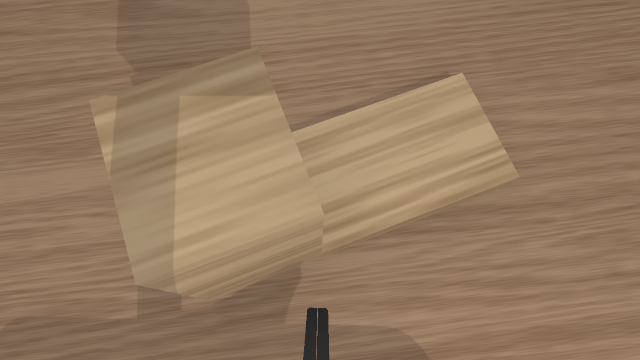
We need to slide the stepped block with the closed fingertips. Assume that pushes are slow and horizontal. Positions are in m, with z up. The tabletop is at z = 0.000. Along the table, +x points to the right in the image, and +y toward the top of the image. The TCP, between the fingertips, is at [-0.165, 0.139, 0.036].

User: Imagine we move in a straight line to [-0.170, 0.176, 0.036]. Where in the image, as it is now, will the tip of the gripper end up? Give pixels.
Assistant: [300, 202]

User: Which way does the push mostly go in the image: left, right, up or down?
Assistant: up

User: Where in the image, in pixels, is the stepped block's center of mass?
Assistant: [272, 186]

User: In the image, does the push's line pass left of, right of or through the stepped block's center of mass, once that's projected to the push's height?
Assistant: Right of it

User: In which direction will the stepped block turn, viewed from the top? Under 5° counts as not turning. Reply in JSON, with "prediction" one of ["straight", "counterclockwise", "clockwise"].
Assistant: {"prediction": "counterclockwise"}

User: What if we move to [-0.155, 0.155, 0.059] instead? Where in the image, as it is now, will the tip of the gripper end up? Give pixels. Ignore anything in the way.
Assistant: [353, 252]

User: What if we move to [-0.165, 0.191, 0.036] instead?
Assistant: [317, 159]

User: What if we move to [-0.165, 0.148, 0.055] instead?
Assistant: [317, 279]

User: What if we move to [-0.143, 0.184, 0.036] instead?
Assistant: [382, 179]
